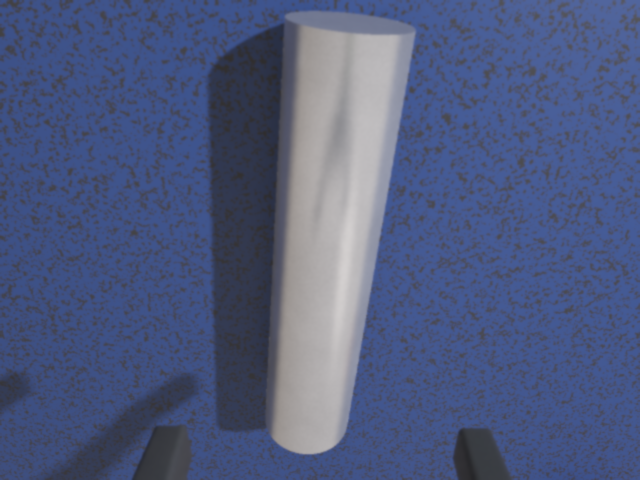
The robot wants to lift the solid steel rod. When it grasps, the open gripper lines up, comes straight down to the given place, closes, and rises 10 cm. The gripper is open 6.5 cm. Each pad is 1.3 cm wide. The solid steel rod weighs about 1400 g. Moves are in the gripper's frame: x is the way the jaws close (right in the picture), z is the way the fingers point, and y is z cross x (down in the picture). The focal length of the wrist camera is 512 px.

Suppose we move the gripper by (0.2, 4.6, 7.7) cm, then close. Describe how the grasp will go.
It swings in the fingers, since they grip too far from its center of mass.

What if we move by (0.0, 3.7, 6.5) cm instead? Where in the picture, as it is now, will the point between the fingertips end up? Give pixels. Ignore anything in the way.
(322, 363)
